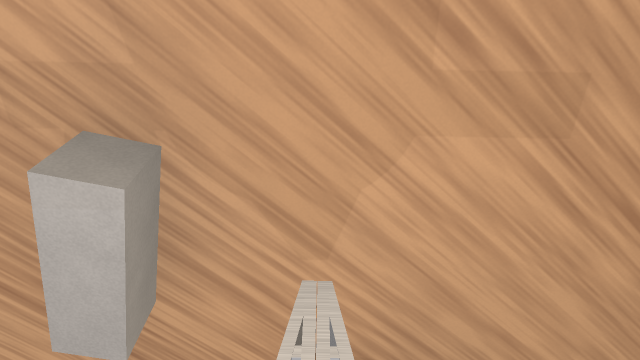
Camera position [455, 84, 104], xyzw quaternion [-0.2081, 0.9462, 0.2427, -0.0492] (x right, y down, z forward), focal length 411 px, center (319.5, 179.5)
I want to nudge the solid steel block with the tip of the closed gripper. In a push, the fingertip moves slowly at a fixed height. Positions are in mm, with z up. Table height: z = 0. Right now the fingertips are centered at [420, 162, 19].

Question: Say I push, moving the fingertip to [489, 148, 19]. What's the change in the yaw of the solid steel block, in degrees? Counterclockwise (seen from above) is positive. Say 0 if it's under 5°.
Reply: 28
